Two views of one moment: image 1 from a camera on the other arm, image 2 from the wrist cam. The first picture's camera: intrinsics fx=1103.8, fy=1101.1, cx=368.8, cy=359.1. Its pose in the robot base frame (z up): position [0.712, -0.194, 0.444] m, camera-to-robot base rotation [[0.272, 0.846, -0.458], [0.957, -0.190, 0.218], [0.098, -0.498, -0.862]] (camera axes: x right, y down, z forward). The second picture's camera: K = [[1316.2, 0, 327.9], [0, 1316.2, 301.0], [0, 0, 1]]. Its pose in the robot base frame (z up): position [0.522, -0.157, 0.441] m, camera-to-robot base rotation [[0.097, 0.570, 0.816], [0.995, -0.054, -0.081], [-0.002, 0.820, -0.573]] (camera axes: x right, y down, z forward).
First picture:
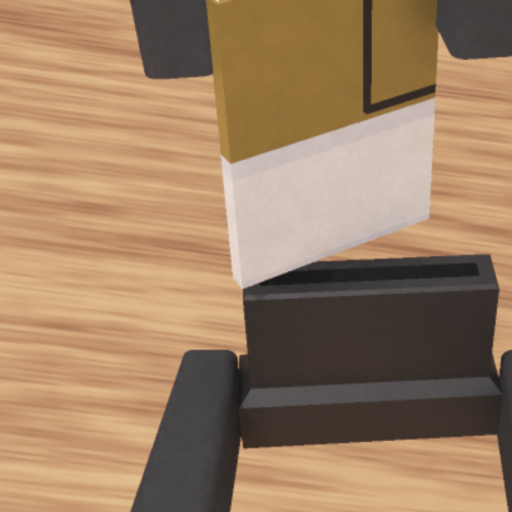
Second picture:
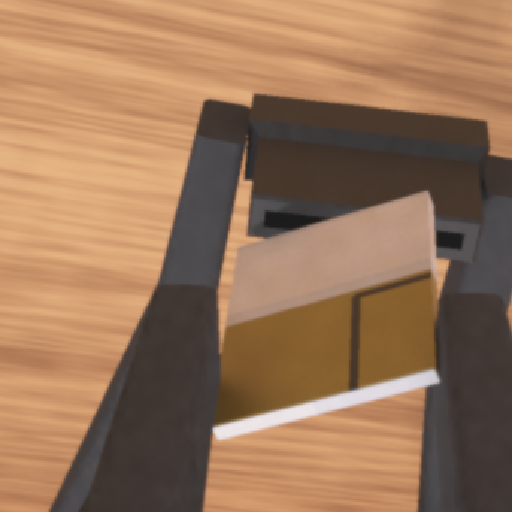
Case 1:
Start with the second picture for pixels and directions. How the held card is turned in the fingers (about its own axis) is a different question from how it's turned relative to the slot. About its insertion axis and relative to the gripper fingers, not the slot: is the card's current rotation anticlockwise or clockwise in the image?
anticlockwise

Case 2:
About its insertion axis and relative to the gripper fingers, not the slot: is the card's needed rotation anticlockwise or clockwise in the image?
clockwise

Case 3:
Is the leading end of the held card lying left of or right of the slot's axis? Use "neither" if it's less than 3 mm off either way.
left

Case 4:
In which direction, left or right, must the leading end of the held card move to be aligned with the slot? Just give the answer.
right

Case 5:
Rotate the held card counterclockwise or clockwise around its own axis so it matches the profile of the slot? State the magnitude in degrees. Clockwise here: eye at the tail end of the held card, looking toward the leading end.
clockwise, 28 deg

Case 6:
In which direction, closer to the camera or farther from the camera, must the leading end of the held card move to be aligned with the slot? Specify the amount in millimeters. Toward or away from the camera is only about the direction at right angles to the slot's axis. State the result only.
farther, 2.2 mm

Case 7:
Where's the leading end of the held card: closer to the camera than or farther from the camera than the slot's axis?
closer
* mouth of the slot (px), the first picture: (369, 274)
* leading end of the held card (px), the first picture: (334, 248)
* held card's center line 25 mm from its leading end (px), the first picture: (330, 38)
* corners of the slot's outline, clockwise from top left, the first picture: (259, 272), (476, 262), (479, 275), (260, 285)
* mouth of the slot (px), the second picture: (364, 230)
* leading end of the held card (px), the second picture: (334, 225)
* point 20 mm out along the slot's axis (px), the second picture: (362, 333)
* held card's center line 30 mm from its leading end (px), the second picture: (324, 392)
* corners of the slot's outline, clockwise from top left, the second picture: (264, 210), (465, 233), (461, 250), (263, 227)
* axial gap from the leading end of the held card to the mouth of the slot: 2.4 mm
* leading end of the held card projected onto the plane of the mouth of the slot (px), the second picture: (334, 214)
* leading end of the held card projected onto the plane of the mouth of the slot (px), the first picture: (334, 265)
